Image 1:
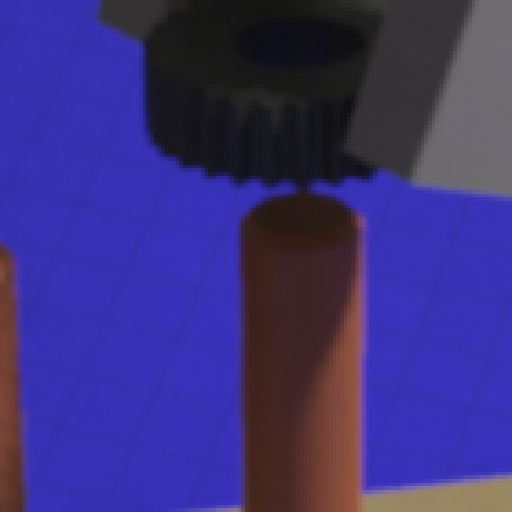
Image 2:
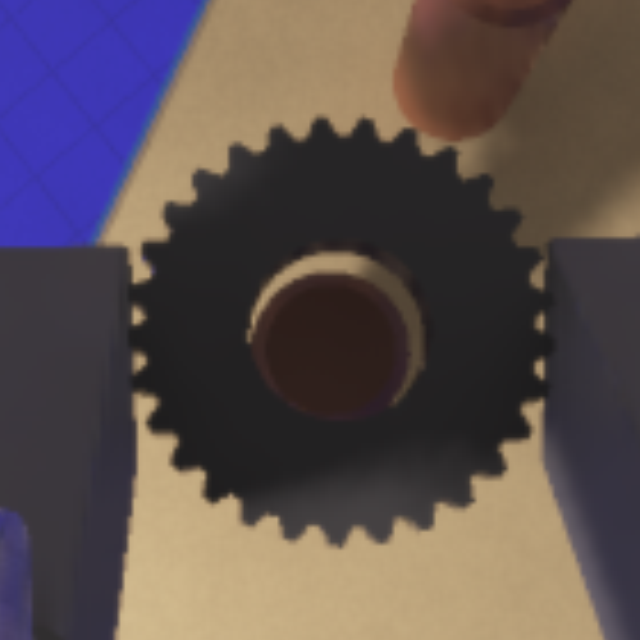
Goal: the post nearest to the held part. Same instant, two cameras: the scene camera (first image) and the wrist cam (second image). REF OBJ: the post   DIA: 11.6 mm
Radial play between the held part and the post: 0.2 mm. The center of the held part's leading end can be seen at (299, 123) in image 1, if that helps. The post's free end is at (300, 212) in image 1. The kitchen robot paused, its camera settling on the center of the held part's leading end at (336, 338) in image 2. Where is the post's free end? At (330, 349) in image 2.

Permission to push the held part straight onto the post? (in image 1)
Yes. It's lined up and straight, so guide it straight on.
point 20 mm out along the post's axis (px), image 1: (300, 5)
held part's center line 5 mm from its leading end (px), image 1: (299, 71)
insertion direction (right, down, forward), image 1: [0.05, 0.80, 0.59]
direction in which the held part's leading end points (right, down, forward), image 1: [0.05, 0.81, 0.59]
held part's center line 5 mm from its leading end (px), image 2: (338, 332)
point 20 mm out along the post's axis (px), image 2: (340, 325)
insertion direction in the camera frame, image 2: [0.02, 0.12, 0.99]
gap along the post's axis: 8.7 mm
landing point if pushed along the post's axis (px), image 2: (332, 348)
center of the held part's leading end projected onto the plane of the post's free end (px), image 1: (299, 212)
